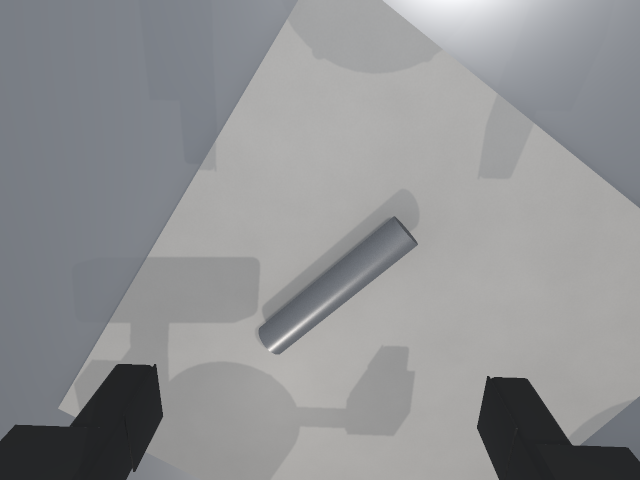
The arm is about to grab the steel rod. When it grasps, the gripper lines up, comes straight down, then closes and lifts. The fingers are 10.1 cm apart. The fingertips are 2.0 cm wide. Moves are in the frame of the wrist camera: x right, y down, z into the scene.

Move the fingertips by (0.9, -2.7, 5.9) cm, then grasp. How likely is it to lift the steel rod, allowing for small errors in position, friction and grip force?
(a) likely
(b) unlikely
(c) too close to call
a

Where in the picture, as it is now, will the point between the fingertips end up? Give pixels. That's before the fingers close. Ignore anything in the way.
(339, 287)

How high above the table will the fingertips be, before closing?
0.7 cm
